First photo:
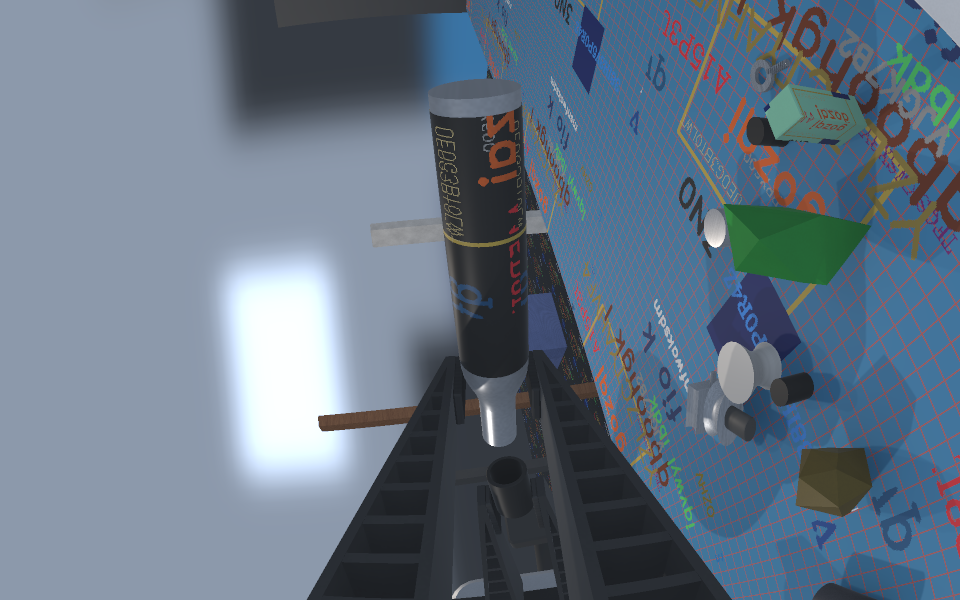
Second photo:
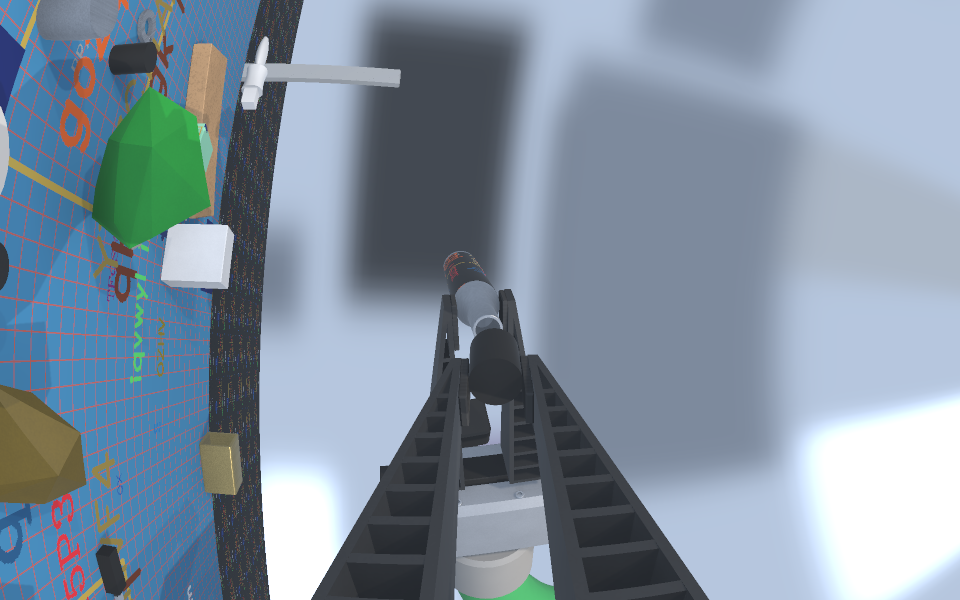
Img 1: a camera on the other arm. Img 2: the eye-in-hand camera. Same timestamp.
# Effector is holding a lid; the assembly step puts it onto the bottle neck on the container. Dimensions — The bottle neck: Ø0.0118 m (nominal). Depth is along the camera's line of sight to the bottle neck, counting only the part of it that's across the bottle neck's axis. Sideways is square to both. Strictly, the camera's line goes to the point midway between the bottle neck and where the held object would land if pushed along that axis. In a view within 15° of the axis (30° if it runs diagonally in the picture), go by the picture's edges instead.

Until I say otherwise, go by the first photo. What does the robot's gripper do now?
Swing the lid's tail end 8° to the left and 5° away from the viewer, pivoting on its leading end. Shift the lid 1.6 mm to the left and 1.8 mm toward the viewer. Then guide it straight on.
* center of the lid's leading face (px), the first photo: (506, 471)
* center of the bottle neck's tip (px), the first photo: (499, 433)
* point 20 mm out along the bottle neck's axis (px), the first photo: (501, 466)
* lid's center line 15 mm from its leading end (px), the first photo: (512, 493)
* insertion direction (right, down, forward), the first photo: [-0.07, -0.81, -0.59]
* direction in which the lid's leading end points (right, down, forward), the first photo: [-0.21, -0.84, -0.51]
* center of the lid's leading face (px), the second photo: (494, 349)
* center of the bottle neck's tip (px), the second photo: (488, 329)
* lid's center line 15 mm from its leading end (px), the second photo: (495, 371)
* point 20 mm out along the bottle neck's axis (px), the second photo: (496, 348)
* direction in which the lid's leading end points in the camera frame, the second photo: [0.00, -0.36, 0.93]
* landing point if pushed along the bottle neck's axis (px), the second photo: (483, 325)
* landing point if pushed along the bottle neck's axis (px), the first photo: (503, 429)
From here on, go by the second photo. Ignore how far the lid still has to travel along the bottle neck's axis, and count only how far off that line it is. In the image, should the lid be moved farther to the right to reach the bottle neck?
Yes
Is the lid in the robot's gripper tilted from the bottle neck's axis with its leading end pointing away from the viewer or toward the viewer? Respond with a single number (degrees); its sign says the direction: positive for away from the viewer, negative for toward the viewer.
-2
